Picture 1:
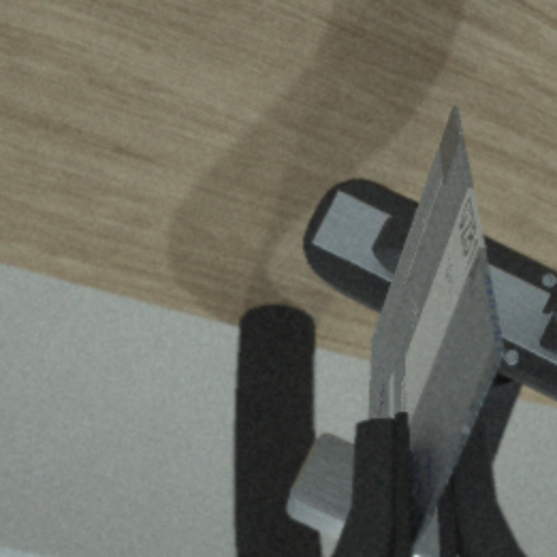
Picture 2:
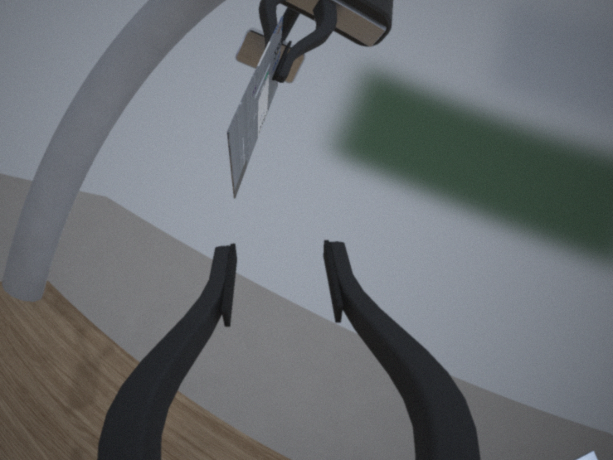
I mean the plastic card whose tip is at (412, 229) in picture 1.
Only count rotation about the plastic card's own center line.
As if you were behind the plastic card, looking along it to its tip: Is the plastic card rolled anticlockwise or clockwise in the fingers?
Clockwise
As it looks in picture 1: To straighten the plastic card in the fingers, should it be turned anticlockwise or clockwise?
Anticlockwise
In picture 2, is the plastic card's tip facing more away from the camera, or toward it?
Toward
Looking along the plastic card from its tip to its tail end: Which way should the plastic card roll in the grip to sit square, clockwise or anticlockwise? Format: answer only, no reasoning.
Clockwise
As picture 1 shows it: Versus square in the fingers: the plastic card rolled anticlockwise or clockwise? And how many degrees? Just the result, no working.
Clockwise, 20°
